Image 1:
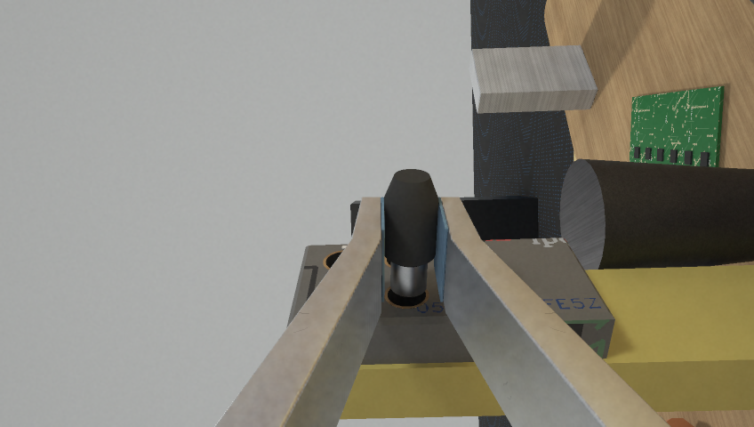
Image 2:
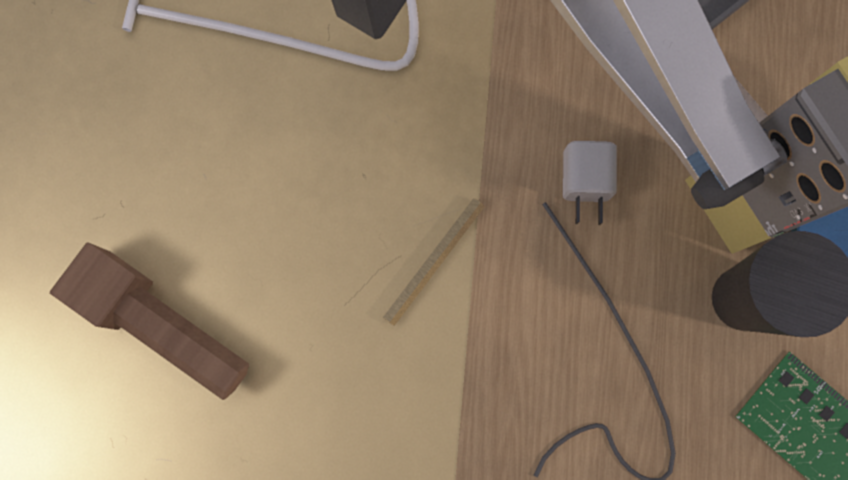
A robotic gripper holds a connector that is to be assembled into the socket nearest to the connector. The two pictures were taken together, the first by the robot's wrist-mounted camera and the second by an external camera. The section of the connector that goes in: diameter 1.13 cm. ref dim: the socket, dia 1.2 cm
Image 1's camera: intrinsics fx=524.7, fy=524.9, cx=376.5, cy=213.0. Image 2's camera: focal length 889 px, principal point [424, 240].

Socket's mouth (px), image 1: [406, 294]
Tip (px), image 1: [408, 290]
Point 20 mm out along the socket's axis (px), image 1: [406, 239]
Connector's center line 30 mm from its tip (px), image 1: [411, 204]
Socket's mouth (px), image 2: [780, 144]
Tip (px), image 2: [781, 149]
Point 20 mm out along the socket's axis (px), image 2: [737, 169]
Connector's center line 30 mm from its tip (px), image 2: [717, 187]
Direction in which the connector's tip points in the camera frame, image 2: [0.86, -0.51, 0.04]
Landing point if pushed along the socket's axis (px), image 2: [781, 148]
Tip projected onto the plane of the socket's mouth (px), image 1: [408, 291]
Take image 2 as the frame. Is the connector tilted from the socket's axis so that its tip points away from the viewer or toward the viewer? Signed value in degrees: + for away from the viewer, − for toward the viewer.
-2
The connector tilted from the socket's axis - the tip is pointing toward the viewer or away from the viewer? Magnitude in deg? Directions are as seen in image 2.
Toward, 2 deg
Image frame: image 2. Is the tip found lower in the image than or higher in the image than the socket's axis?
Lower
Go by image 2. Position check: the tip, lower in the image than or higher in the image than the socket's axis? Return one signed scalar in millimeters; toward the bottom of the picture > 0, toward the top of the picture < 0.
1.7
